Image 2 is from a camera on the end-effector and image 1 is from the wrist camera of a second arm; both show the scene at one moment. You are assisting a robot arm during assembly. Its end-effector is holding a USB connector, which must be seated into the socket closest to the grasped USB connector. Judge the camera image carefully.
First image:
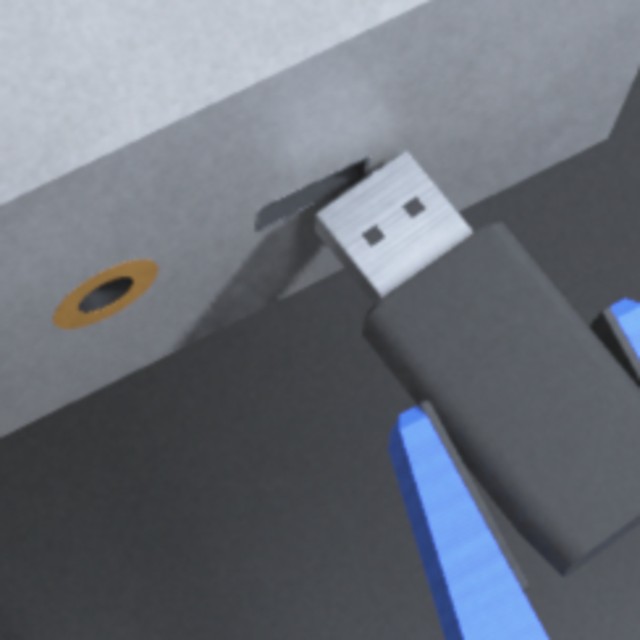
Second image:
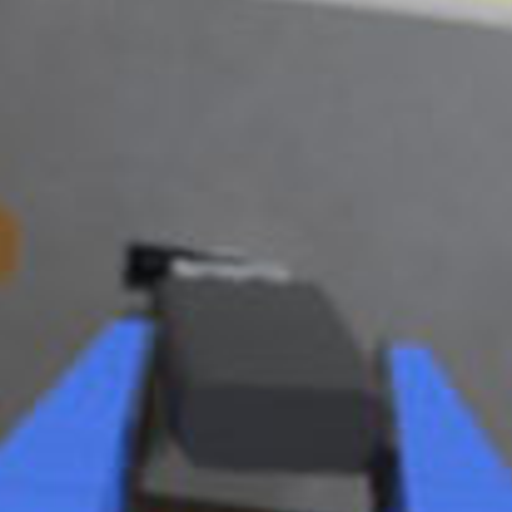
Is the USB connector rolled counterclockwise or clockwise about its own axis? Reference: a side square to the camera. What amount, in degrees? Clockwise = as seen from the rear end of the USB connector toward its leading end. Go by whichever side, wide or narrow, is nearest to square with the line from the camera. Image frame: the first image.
clockwise, 17°
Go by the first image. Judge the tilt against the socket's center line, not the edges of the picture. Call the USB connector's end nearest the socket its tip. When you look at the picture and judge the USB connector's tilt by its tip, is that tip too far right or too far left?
The tip is too far left.
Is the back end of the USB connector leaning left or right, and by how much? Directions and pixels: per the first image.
Right, 8°
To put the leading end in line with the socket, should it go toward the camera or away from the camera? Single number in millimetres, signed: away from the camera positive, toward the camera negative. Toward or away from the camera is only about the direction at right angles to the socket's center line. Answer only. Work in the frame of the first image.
-1
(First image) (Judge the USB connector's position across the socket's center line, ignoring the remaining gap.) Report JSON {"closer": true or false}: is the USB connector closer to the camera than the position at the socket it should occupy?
{"closer": false}
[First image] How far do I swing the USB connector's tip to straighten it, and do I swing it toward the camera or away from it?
2°, away from the camera
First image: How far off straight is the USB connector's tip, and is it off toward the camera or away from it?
2°, toward the camera
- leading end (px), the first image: (359, 189)
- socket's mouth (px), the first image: (312, 194)
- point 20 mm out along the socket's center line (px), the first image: (405, 351)
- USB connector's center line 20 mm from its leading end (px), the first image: (475, 333)
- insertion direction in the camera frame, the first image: [-0.47, -0.85, 0.23]
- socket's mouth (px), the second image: (183, 273)
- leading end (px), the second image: (226, 283)
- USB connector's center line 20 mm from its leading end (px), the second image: (248, 338)
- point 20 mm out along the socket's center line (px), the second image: (171, 322)
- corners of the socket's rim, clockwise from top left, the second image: (128, 242), (244, 258), (238, 304), (122, 288)
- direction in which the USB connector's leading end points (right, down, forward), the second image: [-0.07, -0.29, 0.95]
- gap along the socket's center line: 2 mm
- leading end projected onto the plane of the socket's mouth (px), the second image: (226, 279)
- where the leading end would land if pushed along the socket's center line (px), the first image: (351, 175)
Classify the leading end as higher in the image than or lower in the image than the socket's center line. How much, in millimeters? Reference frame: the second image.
lower, 1 mm
